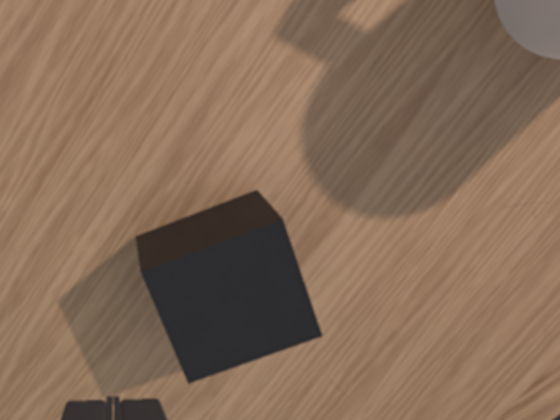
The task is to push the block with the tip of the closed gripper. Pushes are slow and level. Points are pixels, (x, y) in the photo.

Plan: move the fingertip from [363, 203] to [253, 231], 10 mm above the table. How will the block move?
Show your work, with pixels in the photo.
In the photo, it goes mostly left.
The center of mass is at [223, 283]. Projected to the push's height, it's at [219, 274].
The push's line passes above the center of mass.
Pushing left, above the center of mass, turns it counterclockwise.
Answer: It slides, and turns counterclockwise by about 15° (seen from above).
